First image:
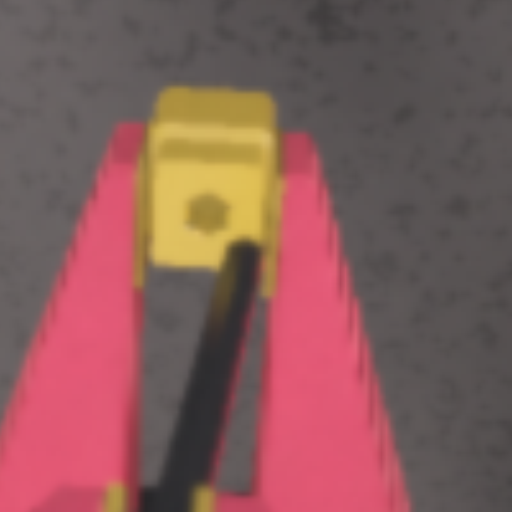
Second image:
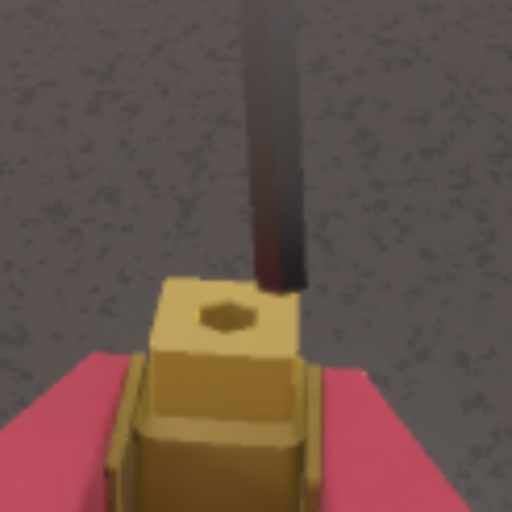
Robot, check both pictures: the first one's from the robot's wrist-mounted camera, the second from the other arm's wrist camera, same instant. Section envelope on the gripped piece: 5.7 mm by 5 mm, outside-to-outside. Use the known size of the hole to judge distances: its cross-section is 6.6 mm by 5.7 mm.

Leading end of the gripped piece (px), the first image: (245, 253)
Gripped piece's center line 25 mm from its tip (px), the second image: (269, 40)
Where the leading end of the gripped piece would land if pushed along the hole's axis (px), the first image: (246, 236)
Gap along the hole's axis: 0.54 cm
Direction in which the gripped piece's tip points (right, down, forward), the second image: [0.05, 0.97, 0.24]
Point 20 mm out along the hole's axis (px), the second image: (234, 134)
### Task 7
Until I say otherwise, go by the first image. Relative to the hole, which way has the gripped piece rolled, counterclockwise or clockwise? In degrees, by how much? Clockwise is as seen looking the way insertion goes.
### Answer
Can't tell exactly from this view: somewhere between 22 degrees clockwise and 9 degrees counterclockwise. I'd look again from closer, or from another side.
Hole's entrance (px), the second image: (227, 315)
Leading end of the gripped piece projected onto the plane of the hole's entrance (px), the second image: (279, 331)
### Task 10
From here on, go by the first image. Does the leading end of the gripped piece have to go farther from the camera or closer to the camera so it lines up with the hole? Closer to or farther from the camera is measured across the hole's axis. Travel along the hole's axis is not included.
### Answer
Closer
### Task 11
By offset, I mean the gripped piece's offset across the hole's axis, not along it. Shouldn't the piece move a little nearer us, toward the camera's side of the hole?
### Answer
Yes
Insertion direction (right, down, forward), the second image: [-0.04, 0.97, 0.24]
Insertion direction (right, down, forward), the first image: [0.04, -0.30, 0.95]
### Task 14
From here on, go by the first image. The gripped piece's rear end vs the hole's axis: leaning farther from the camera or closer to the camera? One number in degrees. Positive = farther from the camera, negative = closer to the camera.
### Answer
0
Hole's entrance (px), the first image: (207, 215)
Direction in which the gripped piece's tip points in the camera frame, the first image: [0.13, -0.29, 0.95]
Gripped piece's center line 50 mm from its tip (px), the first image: (190, 471)
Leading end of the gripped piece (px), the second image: (281, 285)
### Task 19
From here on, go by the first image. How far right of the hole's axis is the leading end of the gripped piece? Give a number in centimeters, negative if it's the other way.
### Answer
0.54
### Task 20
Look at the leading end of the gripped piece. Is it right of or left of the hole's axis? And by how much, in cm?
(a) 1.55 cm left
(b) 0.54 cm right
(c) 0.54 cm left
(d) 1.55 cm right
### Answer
b
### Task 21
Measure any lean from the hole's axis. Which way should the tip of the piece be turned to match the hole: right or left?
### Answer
Left
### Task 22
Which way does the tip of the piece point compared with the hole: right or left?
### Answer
Right
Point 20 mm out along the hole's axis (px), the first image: (200, 284)
